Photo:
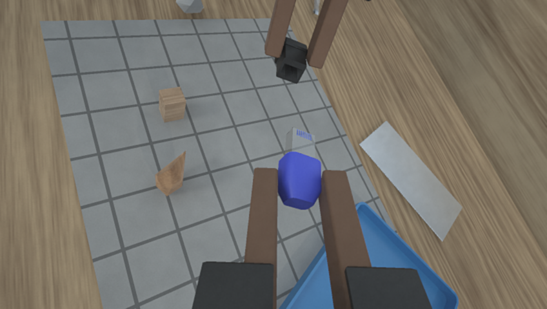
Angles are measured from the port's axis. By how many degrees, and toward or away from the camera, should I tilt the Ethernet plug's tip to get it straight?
7 degrees, away from the camera.
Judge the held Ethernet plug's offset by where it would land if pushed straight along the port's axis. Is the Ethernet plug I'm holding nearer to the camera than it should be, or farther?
It's nearer than it should be.
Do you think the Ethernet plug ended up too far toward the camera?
Yes
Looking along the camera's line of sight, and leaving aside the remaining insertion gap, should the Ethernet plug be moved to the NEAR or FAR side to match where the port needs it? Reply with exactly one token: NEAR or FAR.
FAR
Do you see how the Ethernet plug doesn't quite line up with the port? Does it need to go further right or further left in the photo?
It needs to go further left.
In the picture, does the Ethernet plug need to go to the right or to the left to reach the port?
It needs to go to the left.
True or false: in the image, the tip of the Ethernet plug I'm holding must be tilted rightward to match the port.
False
